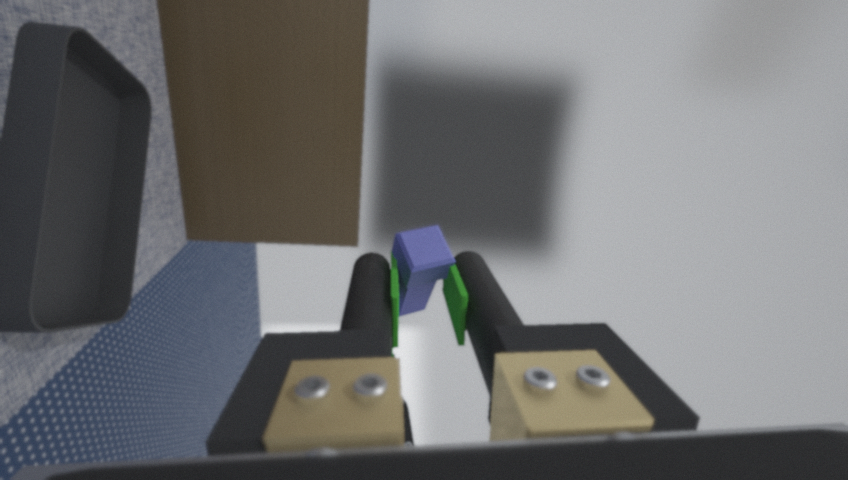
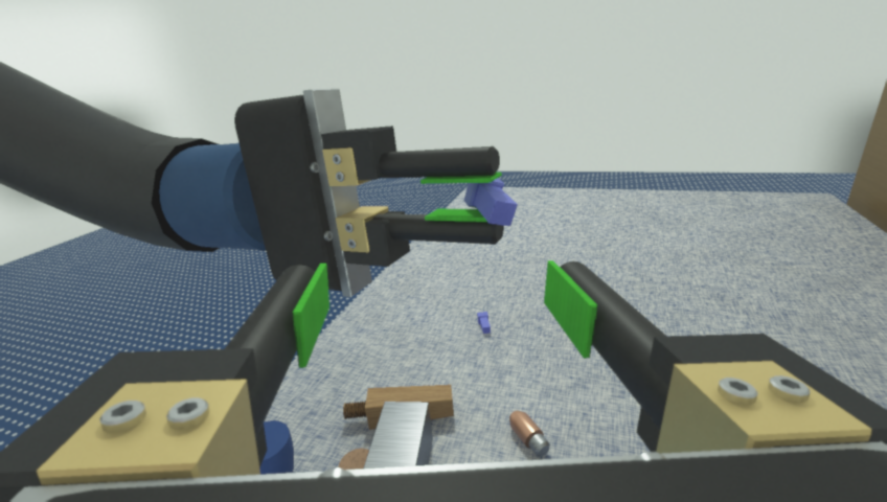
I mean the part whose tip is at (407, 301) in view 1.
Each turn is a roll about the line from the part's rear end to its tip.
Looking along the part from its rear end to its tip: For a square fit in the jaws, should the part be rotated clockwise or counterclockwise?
clockwise
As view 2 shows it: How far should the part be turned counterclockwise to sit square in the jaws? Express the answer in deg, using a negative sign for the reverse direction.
+18
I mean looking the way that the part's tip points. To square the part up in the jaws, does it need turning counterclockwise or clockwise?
clockwise
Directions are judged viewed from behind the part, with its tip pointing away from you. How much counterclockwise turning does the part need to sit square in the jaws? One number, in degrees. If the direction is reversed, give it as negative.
-18
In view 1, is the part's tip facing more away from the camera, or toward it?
away
